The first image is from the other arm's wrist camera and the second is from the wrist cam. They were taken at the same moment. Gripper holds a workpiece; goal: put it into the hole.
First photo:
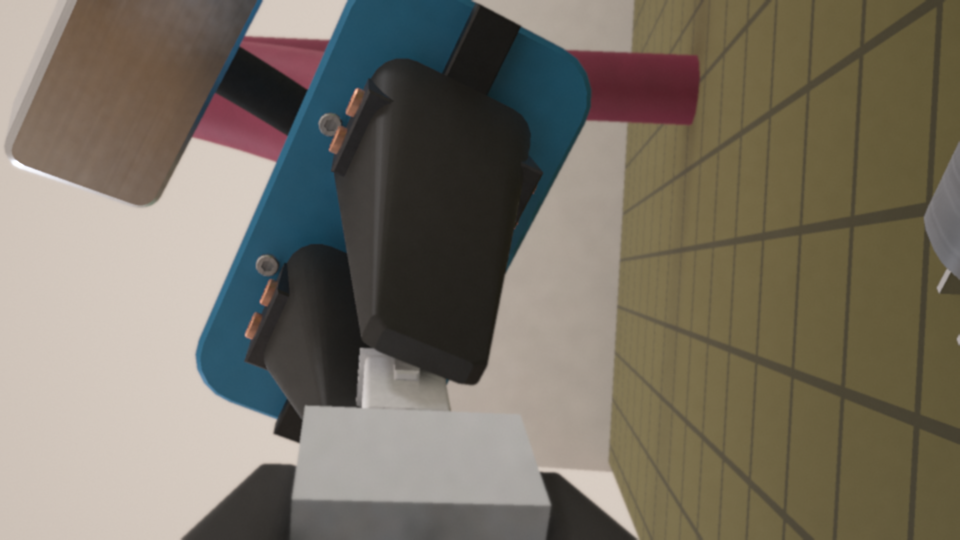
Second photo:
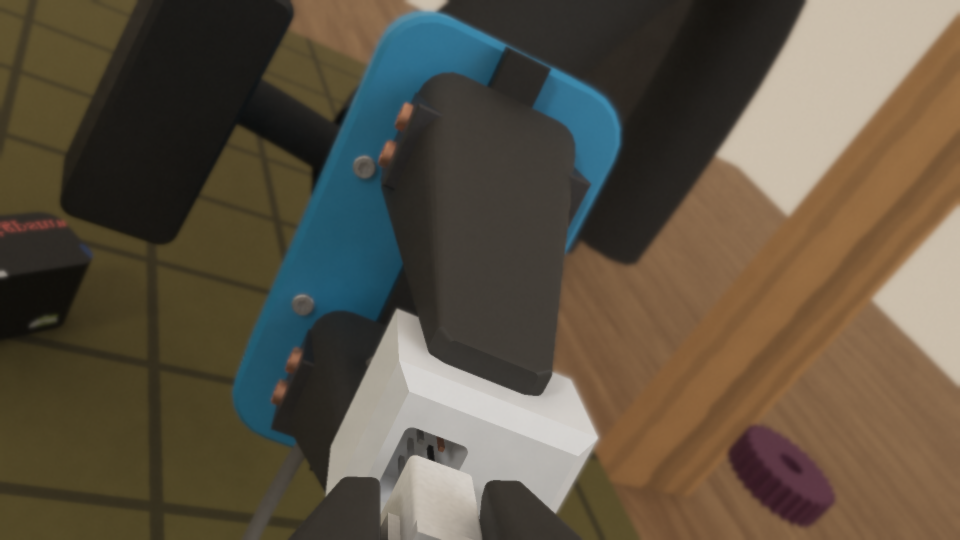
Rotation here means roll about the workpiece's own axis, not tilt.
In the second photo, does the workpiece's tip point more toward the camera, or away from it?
away
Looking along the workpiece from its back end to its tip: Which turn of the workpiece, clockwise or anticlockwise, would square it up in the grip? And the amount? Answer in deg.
anticlockwise, 20°
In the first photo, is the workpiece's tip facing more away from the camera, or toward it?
toward
